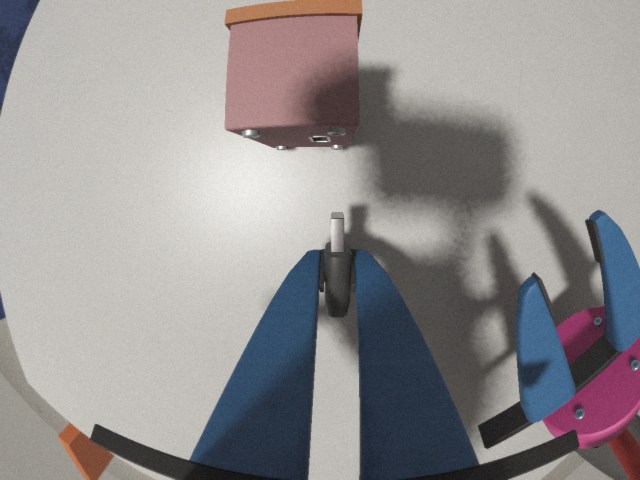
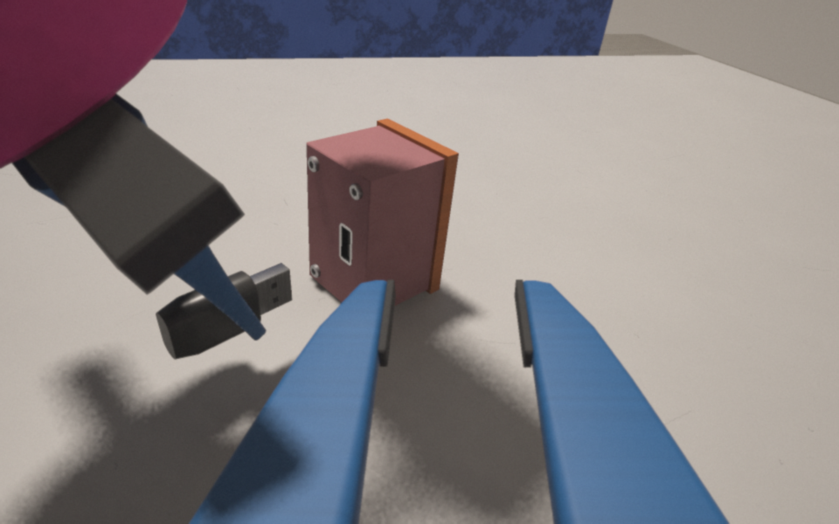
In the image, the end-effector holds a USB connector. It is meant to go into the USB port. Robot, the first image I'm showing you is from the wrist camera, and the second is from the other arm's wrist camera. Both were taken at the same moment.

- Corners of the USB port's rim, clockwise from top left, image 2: x=341, y=225, x=350, y=231, x=349, y=263, x=341, y=256
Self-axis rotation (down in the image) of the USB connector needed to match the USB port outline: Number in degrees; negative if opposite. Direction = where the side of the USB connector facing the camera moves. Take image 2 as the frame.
0
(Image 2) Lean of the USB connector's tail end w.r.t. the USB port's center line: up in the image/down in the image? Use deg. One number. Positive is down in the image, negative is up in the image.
2
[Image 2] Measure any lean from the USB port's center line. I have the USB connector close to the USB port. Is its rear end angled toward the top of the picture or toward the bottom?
Bottom
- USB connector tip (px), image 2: x=287, y=281
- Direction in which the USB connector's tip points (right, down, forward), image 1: [-0.02, -0.96, -0.27]
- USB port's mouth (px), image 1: x=320, y=139
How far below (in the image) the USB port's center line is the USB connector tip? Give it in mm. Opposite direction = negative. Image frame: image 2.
4.2
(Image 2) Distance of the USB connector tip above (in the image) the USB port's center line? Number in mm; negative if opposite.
-4.2
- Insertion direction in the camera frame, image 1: [0.00, -0.97, -0.24]
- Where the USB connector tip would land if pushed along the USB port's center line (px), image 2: x=356, y=253
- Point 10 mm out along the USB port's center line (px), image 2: x=320, y=254
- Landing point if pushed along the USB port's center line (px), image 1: x=338, y=139
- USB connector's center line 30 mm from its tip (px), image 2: x=190, y=325
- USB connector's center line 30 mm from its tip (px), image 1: x=337, y=292
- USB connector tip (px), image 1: x=337, y=214
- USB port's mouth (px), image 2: x=345, y=244
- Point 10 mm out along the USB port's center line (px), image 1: x=320, y=168
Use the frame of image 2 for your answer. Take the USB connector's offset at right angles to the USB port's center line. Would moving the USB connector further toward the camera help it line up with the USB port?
No
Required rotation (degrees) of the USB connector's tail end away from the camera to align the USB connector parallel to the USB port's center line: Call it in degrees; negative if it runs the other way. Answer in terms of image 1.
-2
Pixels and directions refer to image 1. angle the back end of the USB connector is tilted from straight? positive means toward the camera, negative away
-2°
